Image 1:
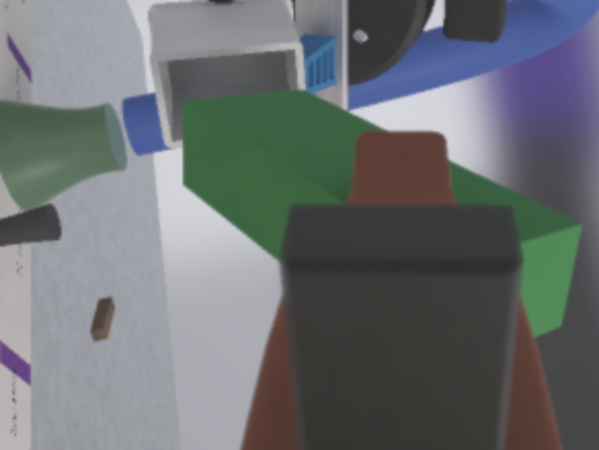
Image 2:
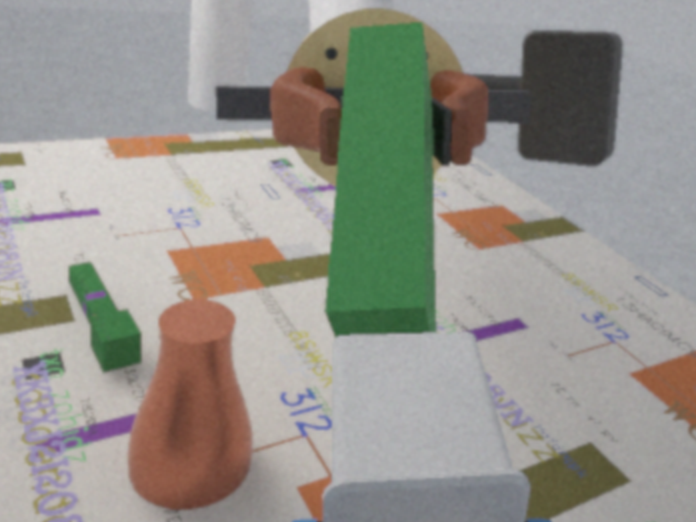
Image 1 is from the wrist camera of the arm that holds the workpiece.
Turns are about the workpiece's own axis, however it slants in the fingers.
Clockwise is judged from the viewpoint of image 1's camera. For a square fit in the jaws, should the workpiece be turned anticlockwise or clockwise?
anticlockwise

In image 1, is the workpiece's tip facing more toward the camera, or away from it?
away
